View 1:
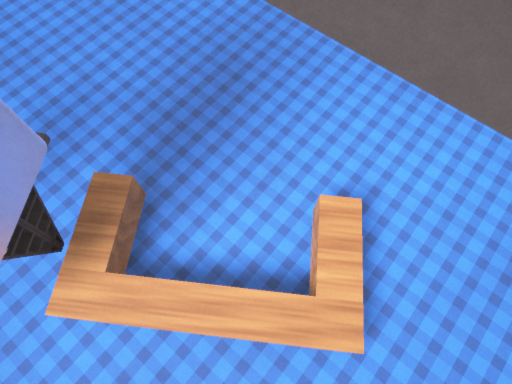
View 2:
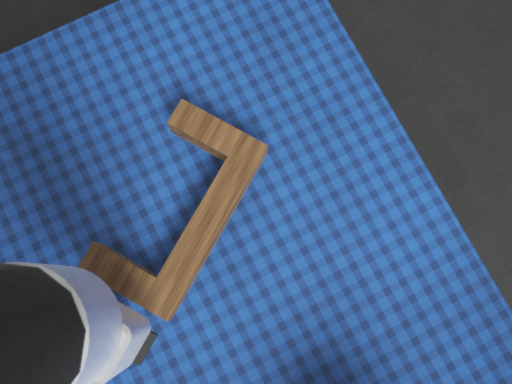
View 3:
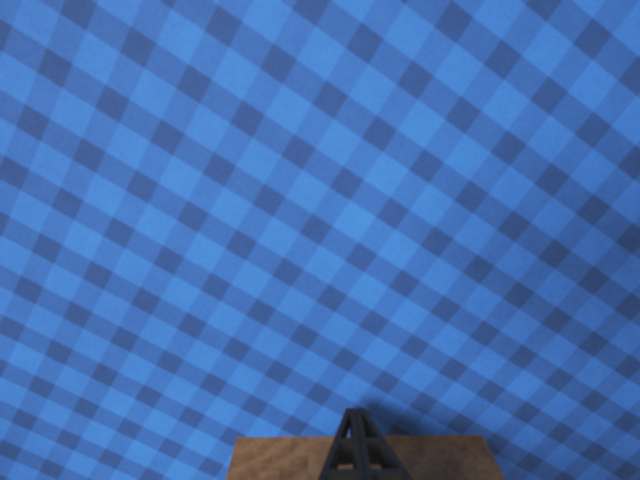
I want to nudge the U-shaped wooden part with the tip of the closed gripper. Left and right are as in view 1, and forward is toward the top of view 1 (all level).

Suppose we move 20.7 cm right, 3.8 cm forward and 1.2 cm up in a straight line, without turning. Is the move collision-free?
No
